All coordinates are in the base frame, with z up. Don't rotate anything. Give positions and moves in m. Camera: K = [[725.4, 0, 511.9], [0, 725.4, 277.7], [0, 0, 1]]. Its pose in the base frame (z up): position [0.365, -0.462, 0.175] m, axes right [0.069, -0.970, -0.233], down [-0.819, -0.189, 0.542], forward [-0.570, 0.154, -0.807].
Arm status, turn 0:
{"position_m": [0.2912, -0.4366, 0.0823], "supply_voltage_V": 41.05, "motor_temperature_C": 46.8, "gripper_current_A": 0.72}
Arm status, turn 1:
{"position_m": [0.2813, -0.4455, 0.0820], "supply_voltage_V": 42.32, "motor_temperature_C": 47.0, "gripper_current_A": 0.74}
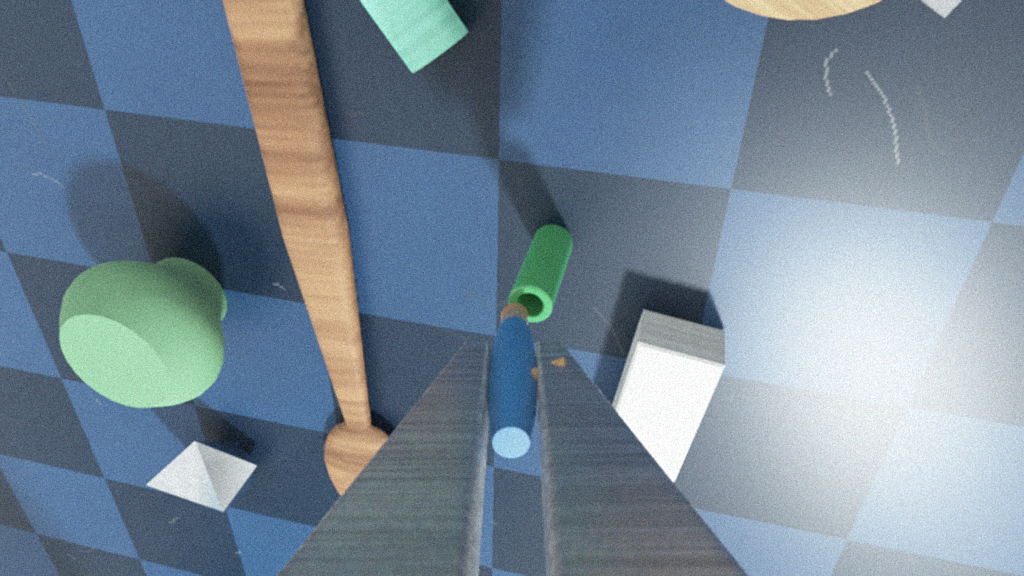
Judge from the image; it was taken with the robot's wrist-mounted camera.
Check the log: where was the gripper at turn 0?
[0.2912, -0.4366, 0.0823]

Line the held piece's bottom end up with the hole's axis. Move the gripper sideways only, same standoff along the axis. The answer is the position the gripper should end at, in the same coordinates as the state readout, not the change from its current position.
[0.2830, -0.4482, 0.0820]

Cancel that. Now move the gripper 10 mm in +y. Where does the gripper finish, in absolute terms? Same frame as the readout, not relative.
[0.2813, -0.4355, 0.0820]
